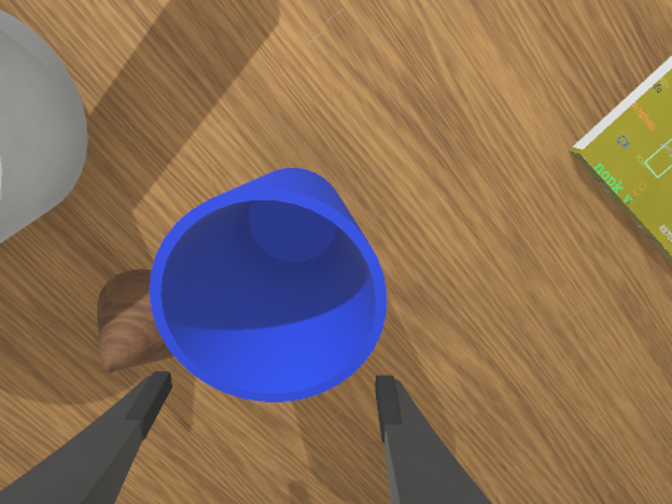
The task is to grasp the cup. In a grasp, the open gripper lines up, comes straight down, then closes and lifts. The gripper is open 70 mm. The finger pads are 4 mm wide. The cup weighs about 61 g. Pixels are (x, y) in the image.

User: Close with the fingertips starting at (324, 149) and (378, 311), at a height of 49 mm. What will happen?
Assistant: It slips out as the fingers close.
